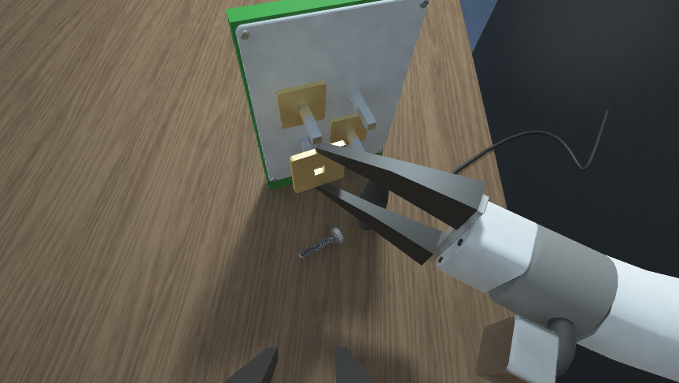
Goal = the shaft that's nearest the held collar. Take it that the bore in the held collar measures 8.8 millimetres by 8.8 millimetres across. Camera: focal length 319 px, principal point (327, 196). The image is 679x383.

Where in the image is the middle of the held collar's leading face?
(317, 165)
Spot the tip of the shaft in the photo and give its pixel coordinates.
(317, 140)
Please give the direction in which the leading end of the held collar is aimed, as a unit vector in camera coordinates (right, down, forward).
[-0.38, -0.79, 0.48]
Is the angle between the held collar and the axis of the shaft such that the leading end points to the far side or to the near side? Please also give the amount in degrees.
far side, 1°
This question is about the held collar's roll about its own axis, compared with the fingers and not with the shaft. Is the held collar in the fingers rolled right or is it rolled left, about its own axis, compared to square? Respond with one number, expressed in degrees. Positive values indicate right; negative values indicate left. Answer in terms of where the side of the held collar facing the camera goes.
-3
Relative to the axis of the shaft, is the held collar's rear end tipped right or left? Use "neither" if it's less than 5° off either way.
neither
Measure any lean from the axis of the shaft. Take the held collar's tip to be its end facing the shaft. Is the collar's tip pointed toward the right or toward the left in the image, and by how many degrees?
Toward the left, 3°
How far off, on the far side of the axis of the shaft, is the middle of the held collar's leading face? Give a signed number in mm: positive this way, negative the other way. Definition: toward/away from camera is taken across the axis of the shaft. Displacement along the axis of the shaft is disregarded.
-7.7
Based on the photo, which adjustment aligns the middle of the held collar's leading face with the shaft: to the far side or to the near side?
far side
